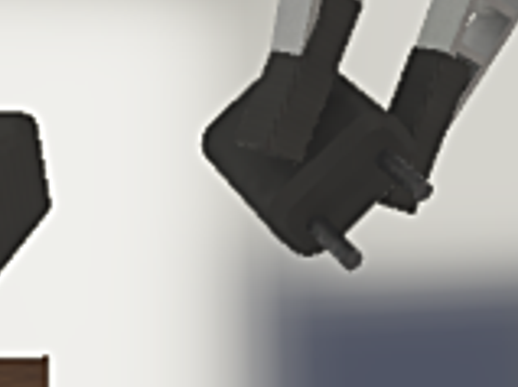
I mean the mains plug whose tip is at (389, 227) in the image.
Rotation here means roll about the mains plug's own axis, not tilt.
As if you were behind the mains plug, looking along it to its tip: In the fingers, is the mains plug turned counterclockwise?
yes
